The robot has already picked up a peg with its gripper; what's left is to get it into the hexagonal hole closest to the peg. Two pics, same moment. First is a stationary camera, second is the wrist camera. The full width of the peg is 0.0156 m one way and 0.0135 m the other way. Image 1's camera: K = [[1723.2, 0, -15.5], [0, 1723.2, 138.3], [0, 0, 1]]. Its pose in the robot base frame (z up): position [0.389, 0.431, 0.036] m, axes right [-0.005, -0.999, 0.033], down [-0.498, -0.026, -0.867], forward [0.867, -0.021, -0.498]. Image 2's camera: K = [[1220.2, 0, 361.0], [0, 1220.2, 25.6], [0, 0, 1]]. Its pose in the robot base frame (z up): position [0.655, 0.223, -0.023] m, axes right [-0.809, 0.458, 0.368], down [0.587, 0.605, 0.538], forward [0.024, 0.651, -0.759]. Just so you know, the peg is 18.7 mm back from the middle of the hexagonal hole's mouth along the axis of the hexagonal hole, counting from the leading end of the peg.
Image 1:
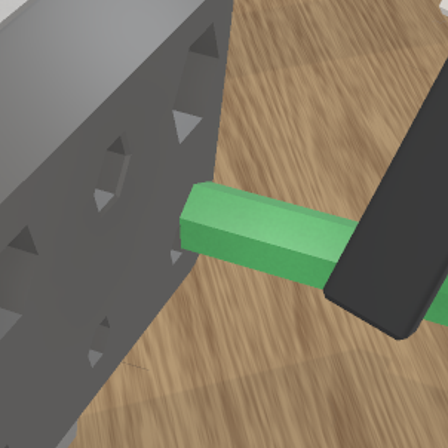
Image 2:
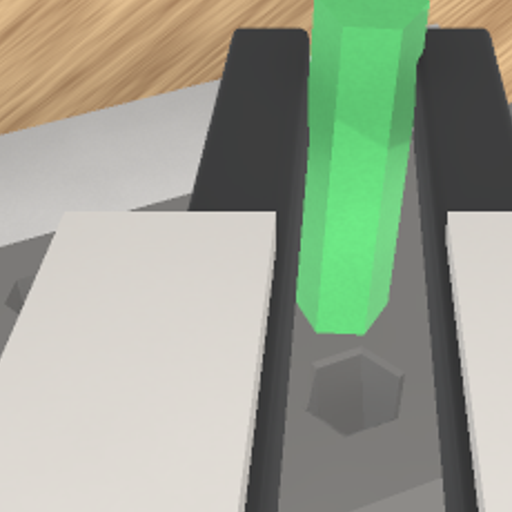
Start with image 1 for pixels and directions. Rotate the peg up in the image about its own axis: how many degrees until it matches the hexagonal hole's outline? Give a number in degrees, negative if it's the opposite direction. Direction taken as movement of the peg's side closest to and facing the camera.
-22
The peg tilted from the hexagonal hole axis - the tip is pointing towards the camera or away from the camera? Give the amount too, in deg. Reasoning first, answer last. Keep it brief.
If it were straight, the peg would be seen about 74° from end-on
It's seen about 68° from end-on
Its back end leans 74 - 68 = 6° towards the camera, so its tip points away from the camera
=> away, 6 degrees
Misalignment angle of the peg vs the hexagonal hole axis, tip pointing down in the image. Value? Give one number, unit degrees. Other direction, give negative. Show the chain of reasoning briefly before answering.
Tip at (195, 214)
30 mm back along its center line: (332, 253)
If it were straight, that would be at (335, 255)
The difference has a component of 1.5 px up in the image
At about 5.05 px/mm, that's 1.5 / 5.05 = 0.3 mm
Its back end leans asin(0.3 / 30) = 1° that way, so its tip points down in the image
=> 1
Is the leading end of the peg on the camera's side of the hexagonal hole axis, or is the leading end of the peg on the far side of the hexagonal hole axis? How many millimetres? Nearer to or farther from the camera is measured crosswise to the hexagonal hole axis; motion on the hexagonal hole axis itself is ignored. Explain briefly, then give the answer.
Image 1: tip at (195, 214), hexagonal hole at (112, 174)
Image 2: tip at (340, 300), hexagonal hole at (353, 390)
Let g be the gap along the axis, d the offset away from image 1's camera, and s the offset downward in image 1
s ≈ 3.2 mm
In image 1 it looks 18.5 mm out along the axis: 0.95 g + 0.32 d = 18.5
In image 2 it looks -1.5 mm across the axis (right is positive): -0.97 d + 0.24 s = -1.5
Solving: g = 18.7 mm, d = 2.3 mm
=> far side, 2.3 mm
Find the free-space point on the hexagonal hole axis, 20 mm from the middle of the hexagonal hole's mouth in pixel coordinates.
(202, 200)
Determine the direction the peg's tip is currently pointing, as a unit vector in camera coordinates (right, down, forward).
[-0.84, -0.23, 0.49]
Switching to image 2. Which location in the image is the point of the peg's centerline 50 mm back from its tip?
(365, 68)
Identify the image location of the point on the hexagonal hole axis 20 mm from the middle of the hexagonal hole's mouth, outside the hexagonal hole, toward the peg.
(350, 311)
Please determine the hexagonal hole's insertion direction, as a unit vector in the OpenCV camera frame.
[0.02, 0.81, 0.59]
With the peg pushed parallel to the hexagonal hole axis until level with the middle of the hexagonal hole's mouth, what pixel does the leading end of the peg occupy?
(344, 373)
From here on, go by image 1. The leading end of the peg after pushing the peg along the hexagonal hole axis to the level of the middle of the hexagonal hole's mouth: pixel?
(112, 190)
